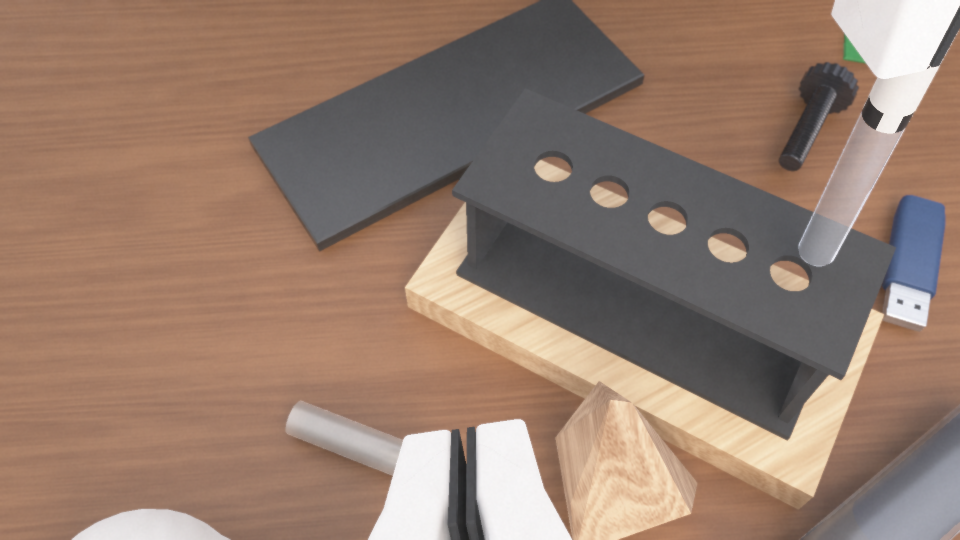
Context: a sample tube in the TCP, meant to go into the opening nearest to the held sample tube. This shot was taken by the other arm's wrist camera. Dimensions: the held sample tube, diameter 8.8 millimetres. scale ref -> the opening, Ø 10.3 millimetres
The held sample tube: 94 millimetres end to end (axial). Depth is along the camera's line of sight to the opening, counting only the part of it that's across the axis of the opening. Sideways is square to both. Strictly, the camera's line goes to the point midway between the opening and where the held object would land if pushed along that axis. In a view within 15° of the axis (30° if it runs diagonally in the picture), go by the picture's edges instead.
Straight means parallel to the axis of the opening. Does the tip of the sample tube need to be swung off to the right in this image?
No.
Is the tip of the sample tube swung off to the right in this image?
Yes.
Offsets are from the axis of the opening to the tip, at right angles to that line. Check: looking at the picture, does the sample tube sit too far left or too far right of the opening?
Too far right
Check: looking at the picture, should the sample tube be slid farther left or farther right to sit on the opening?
Farther left
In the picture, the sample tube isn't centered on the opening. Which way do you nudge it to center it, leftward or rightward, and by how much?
Leftward, 2.4 mm
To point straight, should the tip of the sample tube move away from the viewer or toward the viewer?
away
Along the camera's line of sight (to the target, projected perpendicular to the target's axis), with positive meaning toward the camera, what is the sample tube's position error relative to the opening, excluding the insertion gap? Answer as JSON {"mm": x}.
{"mm": -3.4}
